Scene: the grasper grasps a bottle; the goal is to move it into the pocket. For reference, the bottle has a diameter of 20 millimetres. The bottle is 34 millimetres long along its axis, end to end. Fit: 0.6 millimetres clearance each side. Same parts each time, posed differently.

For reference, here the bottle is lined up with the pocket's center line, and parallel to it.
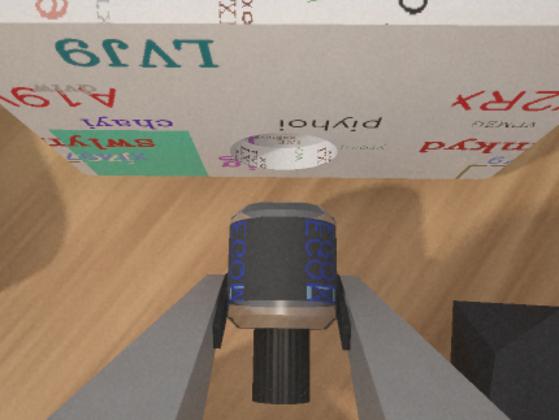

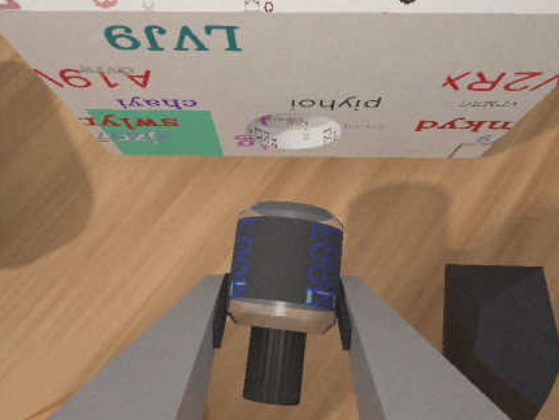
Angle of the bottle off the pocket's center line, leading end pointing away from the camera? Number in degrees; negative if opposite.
-1
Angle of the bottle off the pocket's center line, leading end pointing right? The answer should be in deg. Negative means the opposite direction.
6
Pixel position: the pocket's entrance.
(293, 132)

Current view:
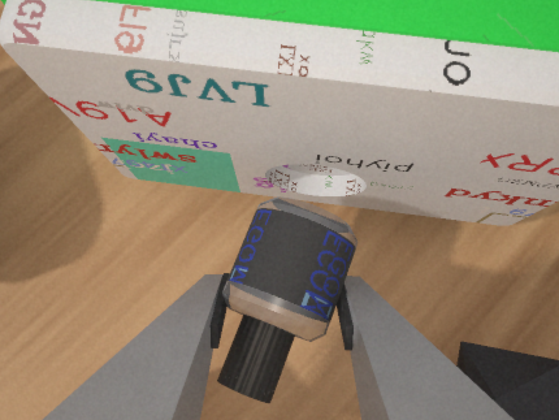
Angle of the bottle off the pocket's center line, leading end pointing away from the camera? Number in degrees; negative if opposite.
1
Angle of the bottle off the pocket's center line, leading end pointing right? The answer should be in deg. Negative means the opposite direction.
14
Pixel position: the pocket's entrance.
(315, 181)

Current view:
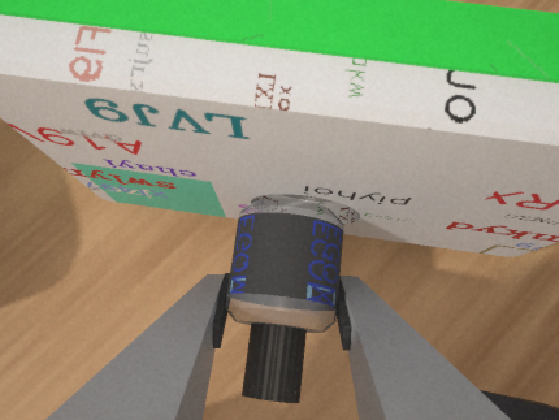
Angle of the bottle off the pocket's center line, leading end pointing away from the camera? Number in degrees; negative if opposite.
2
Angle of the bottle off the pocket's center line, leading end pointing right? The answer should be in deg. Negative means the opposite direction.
-1
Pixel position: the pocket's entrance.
(305, 210)

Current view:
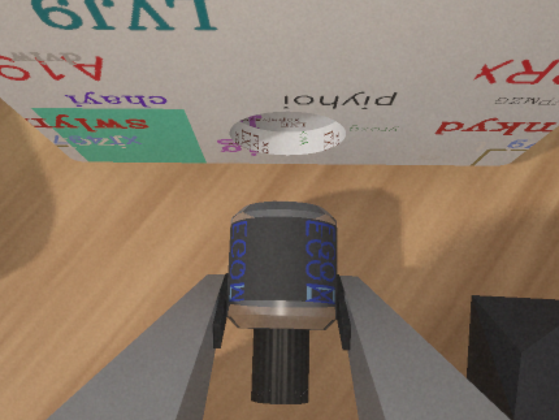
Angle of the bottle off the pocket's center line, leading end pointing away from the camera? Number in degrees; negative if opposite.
0
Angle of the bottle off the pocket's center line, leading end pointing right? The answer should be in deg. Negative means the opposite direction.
1
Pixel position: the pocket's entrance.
(287, 135)

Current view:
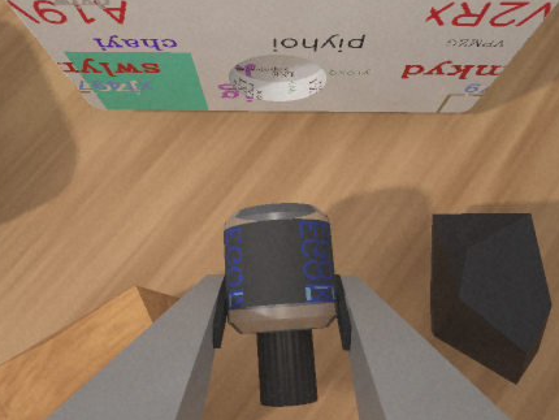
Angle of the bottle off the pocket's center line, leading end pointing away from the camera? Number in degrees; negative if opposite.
-2
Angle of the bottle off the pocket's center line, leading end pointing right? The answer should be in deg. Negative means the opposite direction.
-5
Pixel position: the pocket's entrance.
(277, 80)

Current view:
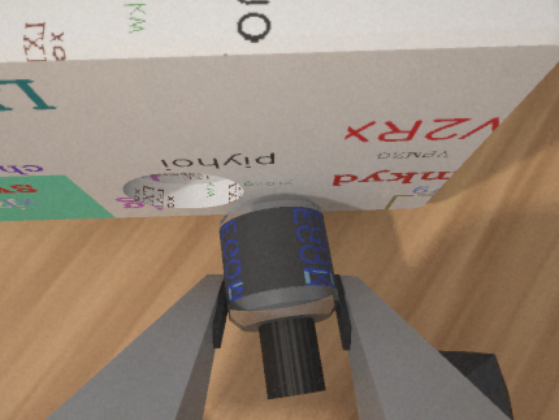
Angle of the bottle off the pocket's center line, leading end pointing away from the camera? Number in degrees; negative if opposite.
5
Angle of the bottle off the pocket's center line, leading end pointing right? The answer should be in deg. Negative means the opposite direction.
-6
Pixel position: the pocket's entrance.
(184, 192)

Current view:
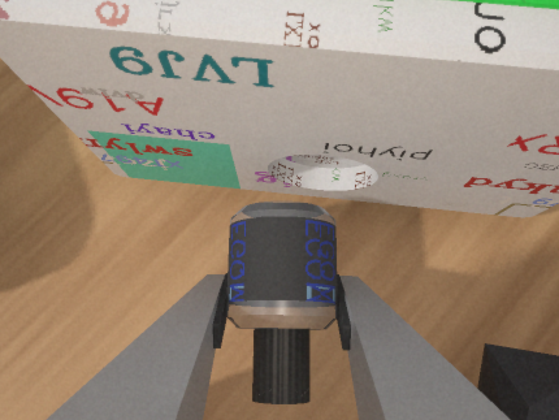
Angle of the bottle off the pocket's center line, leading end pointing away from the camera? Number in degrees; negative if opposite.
0
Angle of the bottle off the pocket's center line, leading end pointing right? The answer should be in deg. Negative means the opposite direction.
-5
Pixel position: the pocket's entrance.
(322, 174)
